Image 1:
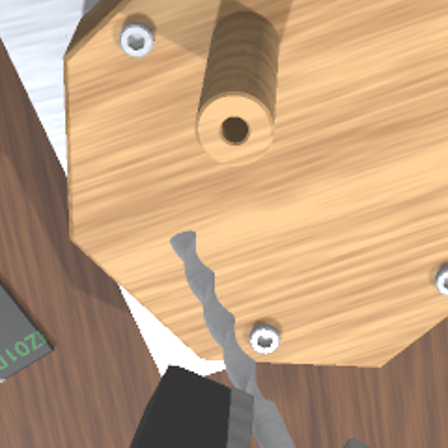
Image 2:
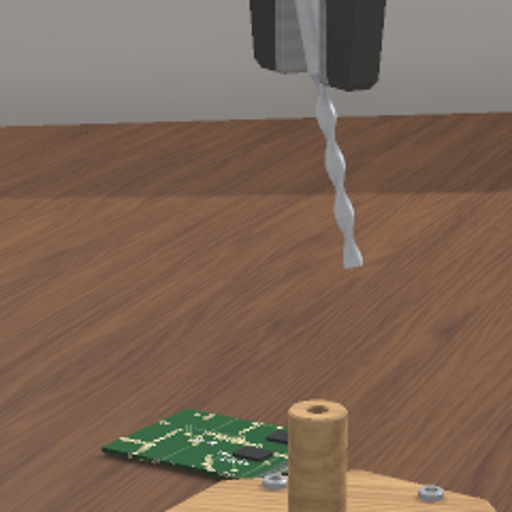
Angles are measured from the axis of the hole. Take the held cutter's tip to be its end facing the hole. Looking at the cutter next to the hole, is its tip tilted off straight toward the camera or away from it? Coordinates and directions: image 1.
Its tip is tilted off toward the camera.
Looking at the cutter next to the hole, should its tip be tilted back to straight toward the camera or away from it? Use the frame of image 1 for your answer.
Its tip should be tilted back away from the camera.
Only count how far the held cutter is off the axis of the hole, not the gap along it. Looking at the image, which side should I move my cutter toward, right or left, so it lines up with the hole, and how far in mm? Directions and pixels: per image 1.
Right, 4.0 mm
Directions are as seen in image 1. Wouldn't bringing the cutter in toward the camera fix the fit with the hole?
Yes
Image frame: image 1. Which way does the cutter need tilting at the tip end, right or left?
Right
